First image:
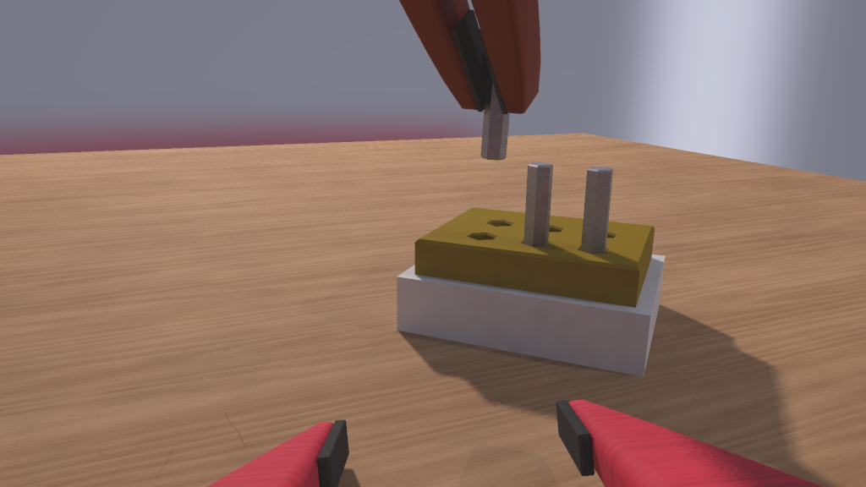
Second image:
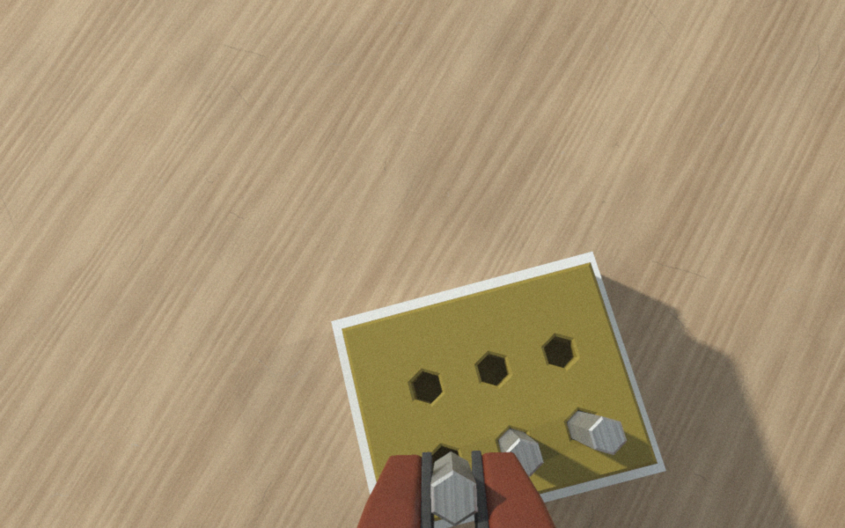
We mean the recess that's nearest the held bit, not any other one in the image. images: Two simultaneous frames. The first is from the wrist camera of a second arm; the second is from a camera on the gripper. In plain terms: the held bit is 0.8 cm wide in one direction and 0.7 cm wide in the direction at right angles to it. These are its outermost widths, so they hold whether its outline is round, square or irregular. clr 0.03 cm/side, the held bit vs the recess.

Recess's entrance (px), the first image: (482, 236)
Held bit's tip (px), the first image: (493, 158)
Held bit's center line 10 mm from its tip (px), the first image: (495, 126)
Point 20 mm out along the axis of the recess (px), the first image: (484, 176)
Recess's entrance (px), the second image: (445, 463)
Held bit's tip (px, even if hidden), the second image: (451, 471)
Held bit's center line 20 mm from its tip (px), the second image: (452, 484)
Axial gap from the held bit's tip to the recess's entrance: 26 mm
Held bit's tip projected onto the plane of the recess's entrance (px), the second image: (453, 456)
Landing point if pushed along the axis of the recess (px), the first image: (490, 236)

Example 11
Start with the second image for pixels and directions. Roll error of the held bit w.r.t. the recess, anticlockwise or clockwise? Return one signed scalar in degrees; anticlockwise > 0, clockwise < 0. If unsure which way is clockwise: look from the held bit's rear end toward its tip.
-13

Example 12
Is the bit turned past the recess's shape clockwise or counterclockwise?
clockwise

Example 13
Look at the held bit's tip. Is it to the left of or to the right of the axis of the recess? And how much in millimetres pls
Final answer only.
2 mm right

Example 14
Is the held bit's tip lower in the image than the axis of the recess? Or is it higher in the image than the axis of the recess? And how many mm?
2 mm higher

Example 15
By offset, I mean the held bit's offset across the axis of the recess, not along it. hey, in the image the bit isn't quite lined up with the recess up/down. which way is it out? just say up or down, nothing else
up

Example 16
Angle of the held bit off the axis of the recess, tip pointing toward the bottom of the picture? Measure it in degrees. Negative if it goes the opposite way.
1

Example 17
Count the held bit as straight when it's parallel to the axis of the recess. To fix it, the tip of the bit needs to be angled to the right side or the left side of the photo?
It needs to be angled to the right side.

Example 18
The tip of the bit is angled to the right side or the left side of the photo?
It is angled to the left side.

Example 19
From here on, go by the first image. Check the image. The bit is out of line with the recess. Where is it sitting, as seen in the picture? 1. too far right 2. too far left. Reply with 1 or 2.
1

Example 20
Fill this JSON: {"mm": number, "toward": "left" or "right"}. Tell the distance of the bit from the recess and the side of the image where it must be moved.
{"mm": 3, "toward": "left"}
